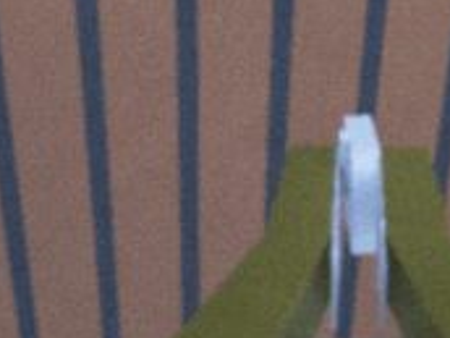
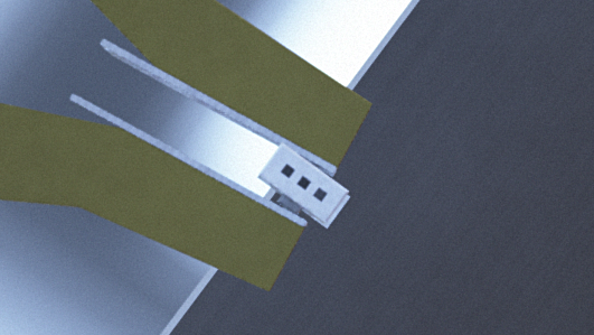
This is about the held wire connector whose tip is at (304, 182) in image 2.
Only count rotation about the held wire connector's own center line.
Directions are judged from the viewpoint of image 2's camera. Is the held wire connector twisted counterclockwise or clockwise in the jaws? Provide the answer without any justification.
Clockwise
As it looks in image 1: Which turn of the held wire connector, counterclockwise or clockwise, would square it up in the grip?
Clockwise
